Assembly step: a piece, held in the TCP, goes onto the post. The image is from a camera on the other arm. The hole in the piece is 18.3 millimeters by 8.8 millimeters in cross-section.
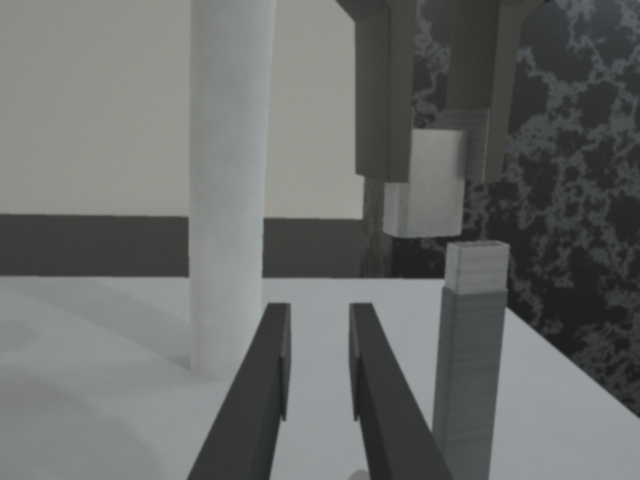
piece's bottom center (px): (421, 232)
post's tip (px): (478, 244)
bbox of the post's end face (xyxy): [446, 240, 511, 248]
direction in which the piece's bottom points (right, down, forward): [-0.03, 0.98, 0.21]
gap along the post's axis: 1.7 mm
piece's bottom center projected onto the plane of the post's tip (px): (421, 238)
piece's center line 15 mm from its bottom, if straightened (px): (425, 180)
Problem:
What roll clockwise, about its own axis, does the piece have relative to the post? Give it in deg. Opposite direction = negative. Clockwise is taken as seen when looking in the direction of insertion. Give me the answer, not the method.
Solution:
-2
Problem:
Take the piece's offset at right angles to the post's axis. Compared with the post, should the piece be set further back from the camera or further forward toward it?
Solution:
Further forward
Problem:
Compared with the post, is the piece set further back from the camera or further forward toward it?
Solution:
Further back
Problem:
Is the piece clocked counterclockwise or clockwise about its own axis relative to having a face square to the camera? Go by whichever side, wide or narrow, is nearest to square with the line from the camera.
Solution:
counterclockwise
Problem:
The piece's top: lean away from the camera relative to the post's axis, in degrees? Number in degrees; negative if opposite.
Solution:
0
